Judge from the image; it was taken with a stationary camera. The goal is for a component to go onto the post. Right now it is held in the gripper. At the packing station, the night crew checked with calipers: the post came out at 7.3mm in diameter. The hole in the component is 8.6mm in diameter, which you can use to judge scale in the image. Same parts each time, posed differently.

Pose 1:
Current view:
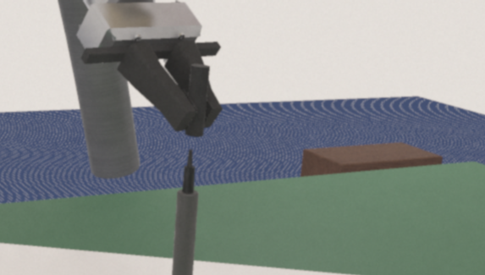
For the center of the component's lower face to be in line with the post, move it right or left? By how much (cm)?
left, 0.13 cm
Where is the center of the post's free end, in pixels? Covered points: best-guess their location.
(190, 149)
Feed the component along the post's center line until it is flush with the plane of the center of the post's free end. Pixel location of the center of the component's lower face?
(193, 149)

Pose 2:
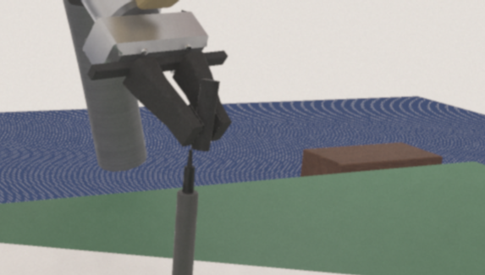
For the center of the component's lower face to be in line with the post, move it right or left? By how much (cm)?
left, 0.55 cm
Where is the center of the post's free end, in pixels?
(190, 149)
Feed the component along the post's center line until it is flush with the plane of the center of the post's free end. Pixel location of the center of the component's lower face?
(199, 152)

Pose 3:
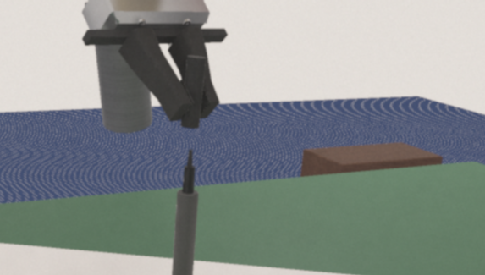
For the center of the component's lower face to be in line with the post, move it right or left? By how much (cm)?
right, 0.16 cm
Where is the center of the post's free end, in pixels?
(190, 149)
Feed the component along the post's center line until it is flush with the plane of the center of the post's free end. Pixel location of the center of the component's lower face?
(188, 149)
